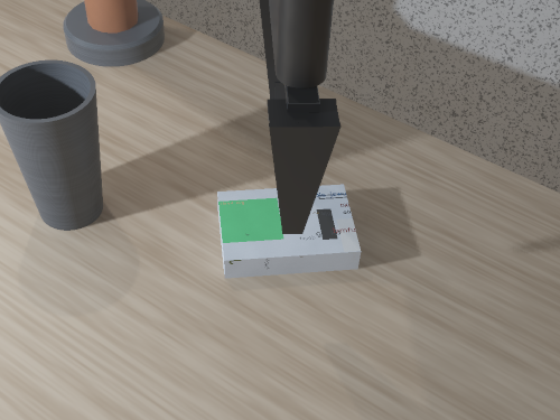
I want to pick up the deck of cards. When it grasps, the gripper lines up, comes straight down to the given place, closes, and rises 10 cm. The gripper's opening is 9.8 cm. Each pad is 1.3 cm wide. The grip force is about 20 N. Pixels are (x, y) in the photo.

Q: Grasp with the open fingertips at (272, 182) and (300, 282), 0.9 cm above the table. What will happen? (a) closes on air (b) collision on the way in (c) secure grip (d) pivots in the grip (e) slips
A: c
